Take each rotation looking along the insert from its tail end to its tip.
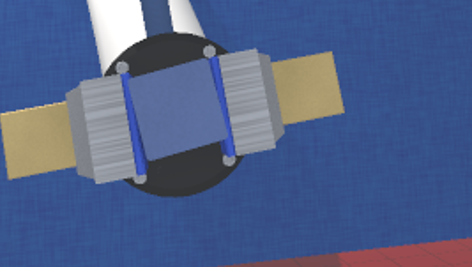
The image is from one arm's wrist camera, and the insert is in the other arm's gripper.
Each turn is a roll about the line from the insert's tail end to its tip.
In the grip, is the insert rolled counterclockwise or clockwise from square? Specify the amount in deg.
Clockwise, 5°
